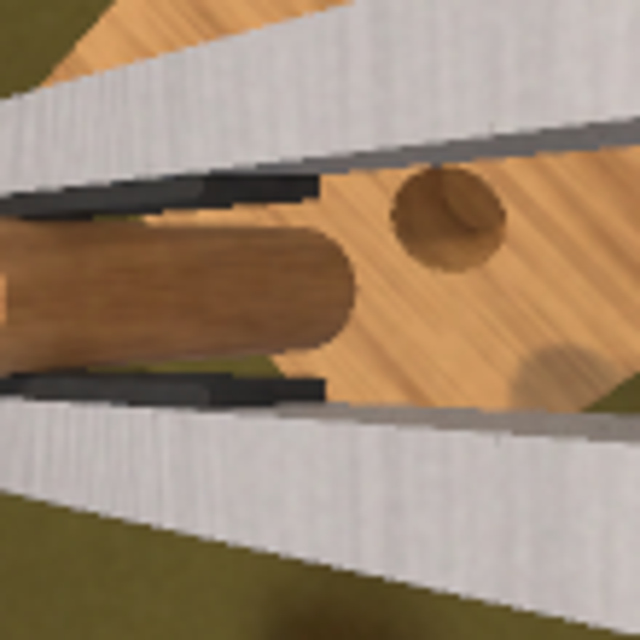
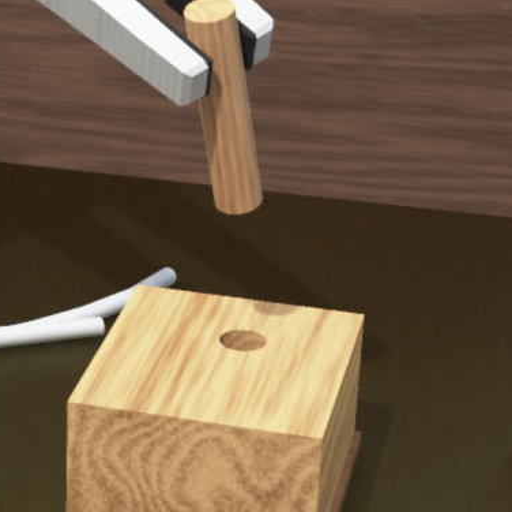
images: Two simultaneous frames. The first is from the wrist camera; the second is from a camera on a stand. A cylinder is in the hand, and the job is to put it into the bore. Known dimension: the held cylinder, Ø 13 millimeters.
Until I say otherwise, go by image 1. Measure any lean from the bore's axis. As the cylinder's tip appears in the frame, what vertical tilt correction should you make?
Tip tilted up
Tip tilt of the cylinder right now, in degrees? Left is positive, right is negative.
-7.4°
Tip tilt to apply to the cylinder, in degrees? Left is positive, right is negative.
+7.4°
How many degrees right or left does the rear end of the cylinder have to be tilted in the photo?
7.4° right.
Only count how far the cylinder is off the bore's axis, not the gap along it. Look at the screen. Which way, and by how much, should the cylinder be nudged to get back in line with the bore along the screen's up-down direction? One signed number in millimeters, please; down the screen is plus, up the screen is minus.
+4.1 mm
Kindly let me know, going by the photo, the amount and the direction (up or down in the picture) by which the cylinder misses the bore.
Up, 4.1 mm
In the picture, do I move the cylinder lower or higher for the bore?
Move it lower in the picture.
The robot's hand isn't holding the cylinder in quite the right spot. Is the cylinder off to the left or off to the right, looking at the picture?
It's off to the left.
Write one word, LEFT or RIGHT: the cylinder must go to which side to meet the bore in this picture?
RIGHT
